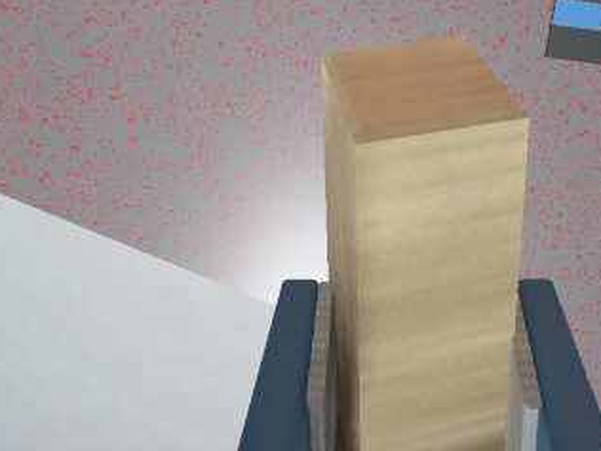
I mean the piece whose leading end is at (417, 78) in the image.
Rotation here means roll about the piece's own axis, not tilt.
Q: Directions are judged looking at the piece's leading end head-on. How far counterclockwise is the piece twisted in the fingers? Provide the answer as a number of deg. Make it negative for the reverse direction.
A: 15
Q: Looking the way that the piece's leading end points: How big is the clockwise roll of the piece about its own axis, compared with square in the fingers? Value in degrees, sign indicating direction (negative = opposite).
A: 15
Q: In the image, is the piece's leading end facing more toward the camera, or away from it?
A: toward
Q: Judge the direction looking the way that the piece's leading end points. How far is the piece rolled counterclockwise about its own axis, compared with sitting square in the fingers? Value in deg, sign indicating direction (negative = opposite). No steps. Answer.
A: -15
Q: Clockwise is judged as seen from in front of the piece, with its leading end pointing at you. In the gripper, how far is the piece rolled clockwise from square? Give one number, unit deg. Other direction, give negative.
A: -15
